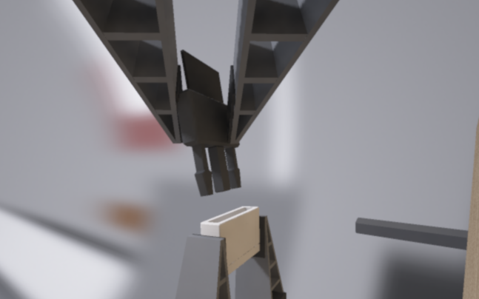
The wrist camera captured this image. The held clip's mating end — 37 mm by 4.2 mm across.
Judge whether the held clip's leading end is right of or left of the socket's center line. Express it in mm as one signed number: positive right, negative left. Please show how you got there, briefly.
Leading end at (223, 191), socket at (232, 213)
Gap along the axis ≈ 12.4 mm
Pushed straight in, it lands at (224, 219)
Its miss has a component of 8.7 px left
Scale that way ≈ 2.18 px/mm
Offset = 8.7 / 2.18 = 4.0 mm
=> -4.0

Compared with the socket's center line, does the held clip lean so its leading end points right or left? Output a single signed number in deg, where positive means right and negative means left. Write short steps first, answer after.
Leading end at (223, 191)
30 mm back along its center line: (211, 119)
If it were straight, that would be at (220, 117)
The difference has a component of 9.1 px left
At about 2.45 px/mm, that's 9.1 / 2.45 = 3.7 mm
Its rear end leans asin(3.7 / 30) = 7° that way, so its leading end points right
=> 7

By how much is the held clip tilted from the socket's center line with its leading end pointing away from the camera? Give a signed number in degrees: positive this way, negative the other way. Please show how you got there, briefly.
If it were straight, the held clip would be seen about 84° from end-on
It's seen about 88° from end-on
Its rear end leans 88 - 84 = 4° away from the camera, so its leading end points toward the camera
=> -4

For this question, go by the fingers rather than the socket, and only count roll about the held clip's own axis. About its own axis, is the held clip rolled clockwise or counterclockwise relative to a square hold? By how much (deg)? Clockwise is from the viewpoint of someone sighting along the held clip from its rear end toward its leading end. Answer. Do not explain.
Clockwise, 29°

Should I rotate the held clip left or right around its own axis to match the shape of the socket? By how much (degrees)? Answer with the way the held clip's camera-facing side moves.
Left, 5°
